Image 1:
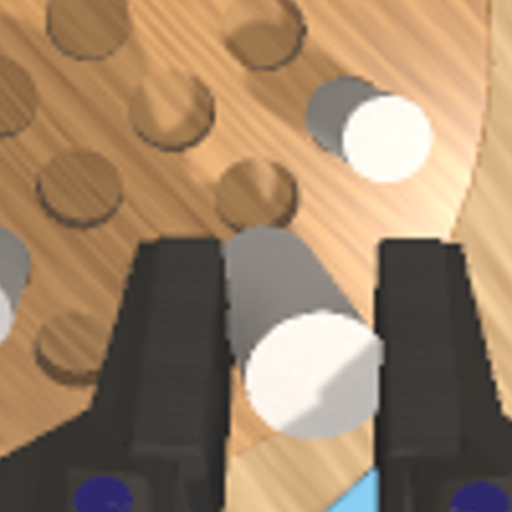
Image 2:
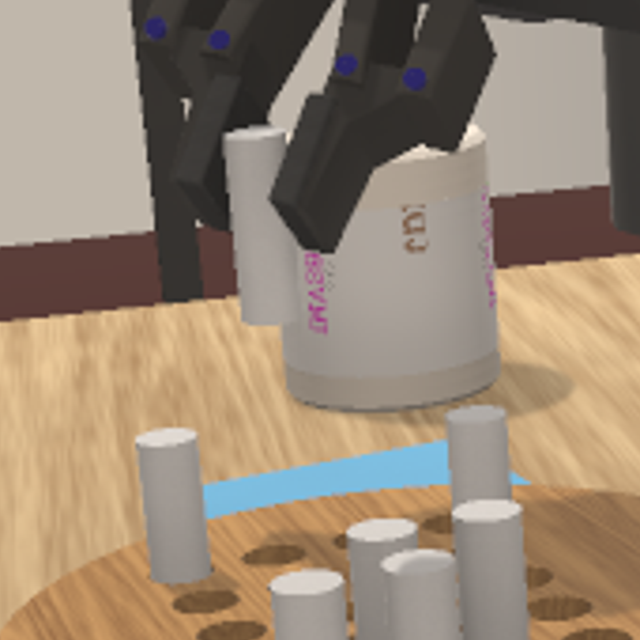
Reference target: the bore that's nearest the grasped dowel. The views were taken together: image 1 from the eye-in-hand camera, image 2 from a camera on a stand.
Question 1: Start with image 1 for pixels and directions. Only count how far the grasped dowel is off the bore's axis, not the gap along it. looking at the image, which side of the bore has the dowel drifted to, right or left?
left
